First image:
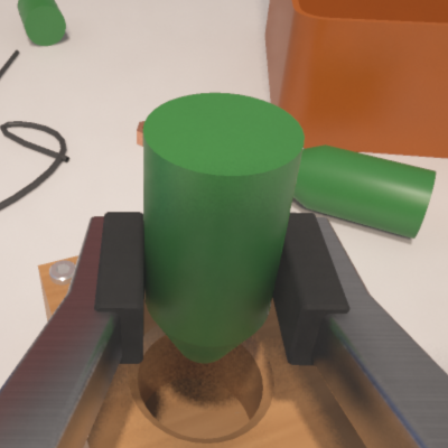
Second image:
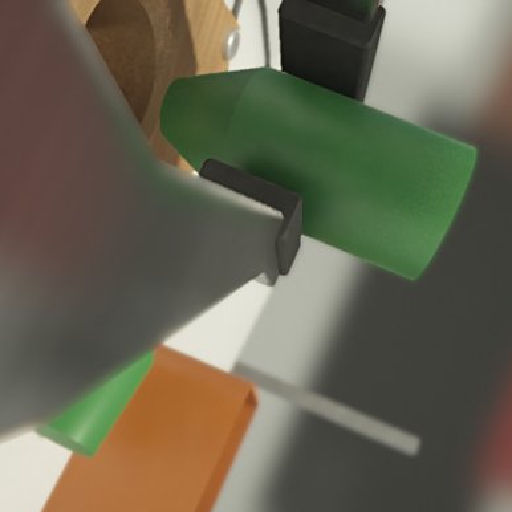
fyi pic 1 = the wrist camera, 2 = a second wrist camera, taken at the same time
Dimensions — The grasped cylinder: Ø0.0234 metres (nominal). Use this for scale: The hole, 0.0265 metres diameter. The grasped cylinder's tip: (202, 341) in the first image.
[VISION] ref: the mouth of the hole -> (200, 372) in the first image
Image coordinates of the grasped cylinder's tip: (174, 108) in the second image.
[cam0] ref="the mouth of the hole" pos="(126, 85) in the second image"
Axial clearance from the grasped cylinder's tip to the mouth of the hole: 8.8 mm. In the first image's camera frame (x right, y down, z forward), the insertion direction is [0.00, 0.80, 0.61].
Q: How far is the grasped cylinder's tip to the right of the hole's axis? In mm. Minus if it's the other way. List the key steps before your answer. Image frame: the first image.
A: Leading end at (202, 341), hole at (200, 372)
Gap along the axis ≈ 8.8 mm
Pushed straight in, it lands at (199, 367)
Its miss has a component of 1.1 px to the left
Scale that way ≈ 4.79 px/mm
Offset = 1.1 / 4.79 = 0.2 mm
Answer: -0.2
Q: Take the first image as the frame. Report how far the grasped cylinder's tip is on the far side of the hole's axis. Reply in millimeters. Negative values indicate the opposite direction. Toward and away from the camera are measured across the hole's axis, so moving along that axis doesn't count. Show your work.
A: The first image: leading end at (202, 341), hole at (200, 372)
The second image: leading end at (174, 108), hole at (126, 85)
Let g be the gap along the axis, d the offset away from the first image's camera, and s the offset to the right in the first image
s ≈ -0.2 mm
In the first image it looks 6.0 mm out along the axis: 0.57 g + 0.82 d = 6.0
In the second image it looks 8.2 mm out along the axis: 0.87 g + 0.41 d - 0.27 s = 8.2
Solving: g = 8.8 mm, d = 1.2 mm
Answer: 1.2
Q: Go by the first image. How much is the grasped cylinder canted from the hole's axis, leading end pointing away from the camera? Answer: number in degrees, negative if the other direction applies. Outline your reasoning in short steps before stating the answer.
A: If it were straight, the grasped cylinder would be seen about 37° from end-on
It's seen about 37° from end-on
Its tail end leans 37 - 37 = 0°
Answer: 0
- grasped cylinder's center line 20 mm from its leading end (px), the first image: (209, 271)
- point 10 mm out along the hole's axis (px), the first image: (203, 342)
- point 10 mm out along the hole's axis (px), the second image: (179, 107)
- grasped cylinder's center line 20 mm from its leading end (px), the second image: (280, 151)
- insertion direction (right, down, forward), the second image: [-0.92, -0.39, 0.05]
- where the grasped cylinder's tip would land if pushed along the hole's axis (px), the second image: (129, 90)
